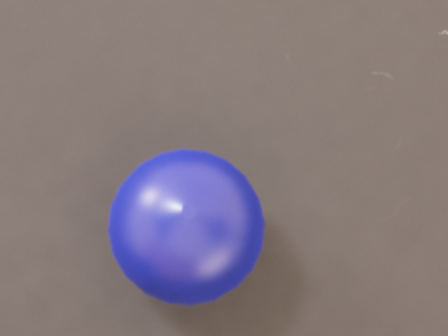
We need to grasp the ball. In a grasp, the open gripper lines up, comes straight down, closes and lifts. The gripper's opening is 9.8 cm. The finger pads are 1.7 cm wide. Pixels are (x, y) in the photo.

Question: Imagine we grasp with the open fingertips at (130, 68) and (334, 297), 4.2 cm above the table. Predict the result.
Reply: It slips out of the fingers as they lift.
